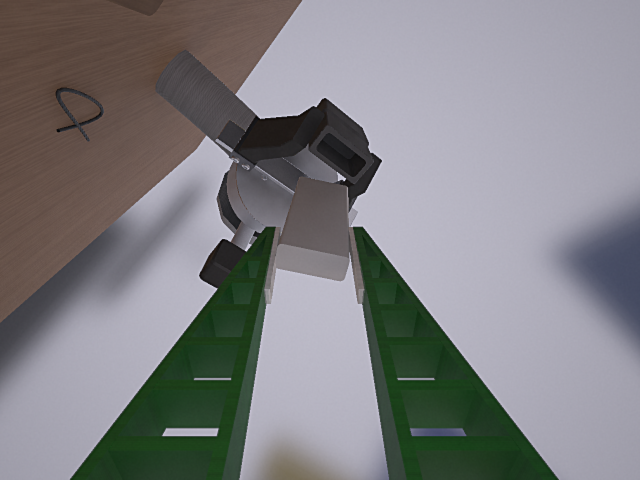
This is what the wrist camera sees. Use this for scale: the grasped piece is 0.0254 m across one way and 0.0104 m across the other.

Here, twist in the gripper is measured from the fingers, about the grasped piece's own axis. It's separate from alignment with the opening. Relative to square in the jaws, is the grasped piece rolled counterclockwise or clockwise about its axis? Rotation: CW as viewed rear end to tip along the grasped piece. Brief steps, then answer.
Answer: Across its tip, its midline runs from [297, 185] to [346, 195]
Square in the fingers, that would run from [296, 190] to [347, 191]
So it's rolled about 11° clockwise
Answer: clockwise
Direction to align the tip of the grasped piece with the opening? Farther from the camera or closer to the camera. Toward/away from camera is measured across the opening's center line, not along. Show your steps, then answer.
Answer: Tip at [321, 190], opening at [341, 155]
Gap along the axis ≈ 12.5 mm
Pushed straight in, it lands at [321, 181]
Its miss has a component of 23.2 px farther from the camera
Scale that way ≈ 1.82 px/mm
Offset = 23.2 / 1.82 = 12.7 mm
Answer: closer
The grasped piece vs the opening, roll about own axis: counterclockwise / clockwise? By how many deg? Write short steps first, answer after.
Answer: Across its tip, its midline runs from [297, 185] to [346, 195]
Matched to the opening, that would run from [301, 175] to [341, 205]
So it's rolled about 26° counterclockwise
Answer: 26° counterclockwise
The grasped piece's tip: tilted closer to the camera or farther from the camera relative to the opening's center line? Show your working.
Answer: Tip at [321, 190]
50 mm back along its center line: [315, 237]
If it were straight, that would be at [323, 240]
The difference has a component of 3.8 px closer to the camera
At about 2.21 px/mm, that's 3.8 / 2.21 = 1.7 mm
Its rear end leans asin(1.7 / 50) = 2° that way, so its tip points farther from the camera
Answer: farther
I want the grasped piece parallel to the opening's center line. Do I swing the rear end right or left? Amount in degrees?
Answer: 4° right
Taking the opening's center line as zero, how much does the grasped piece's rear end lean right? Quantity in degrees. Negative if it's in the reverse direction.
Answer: -4
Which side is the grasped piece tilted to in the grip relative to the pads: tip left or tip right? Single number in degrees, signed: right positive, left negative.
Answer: +4
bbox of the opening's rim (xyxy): [314, 131, 367, 178]
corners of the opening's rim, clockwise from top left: [328, 131], [367, 162], [353, 178], [314, 149]
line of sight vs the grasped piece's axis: 22°
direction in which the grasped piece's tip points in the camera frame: [0.07, -0.49, 0.87]
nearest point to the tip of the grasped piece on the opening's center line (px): [342, 163]
